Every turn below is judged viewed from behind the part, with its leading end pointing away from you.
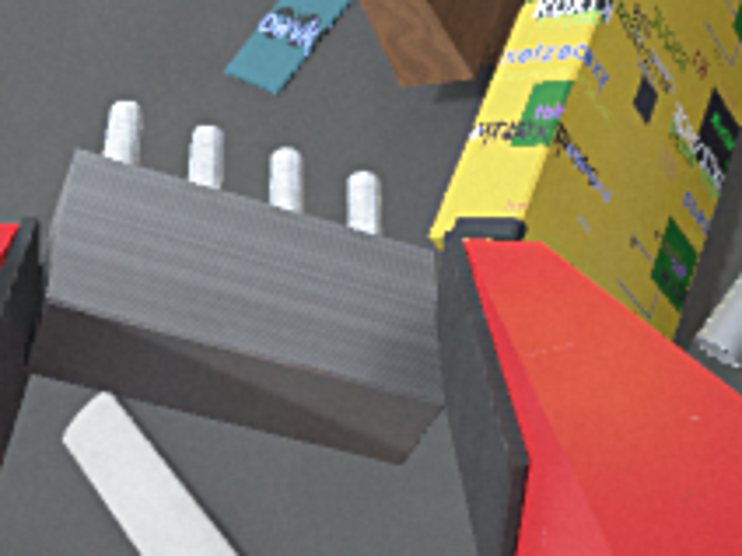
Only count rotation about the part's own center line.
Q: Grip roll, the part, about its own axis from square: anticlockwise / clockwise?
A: Clockwise
